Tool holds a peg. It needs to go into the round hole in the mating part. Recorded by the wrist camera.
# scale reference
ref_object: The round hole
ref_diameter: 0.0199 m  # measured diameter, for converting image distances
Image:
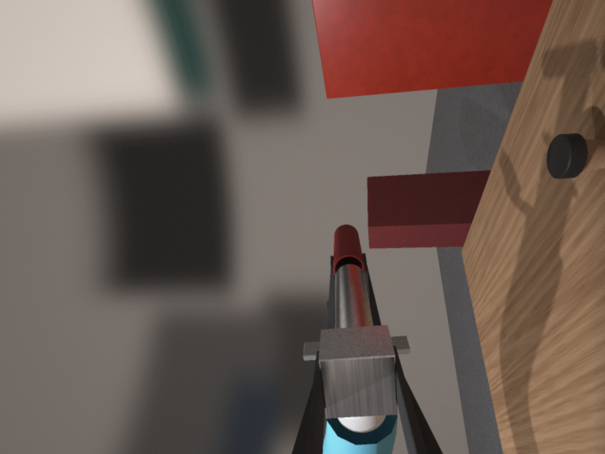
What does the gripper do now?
It's lined up and straight, so guide it straight in.
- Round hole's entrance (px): (349, 269)
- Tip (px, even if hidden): (349, 276)
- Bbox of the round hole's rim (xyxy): [335, 256, 363, 281]
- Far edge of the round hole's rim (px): (350, 281)
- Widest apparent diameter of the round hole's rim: 28 px
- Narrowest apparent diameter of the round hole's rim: 25 px
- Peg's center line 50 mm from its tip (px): (353, 318)
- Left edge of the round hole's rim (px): (335, 270)
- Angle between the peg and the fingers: 2 deg
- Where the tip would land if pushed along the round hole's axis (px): (349, 269)
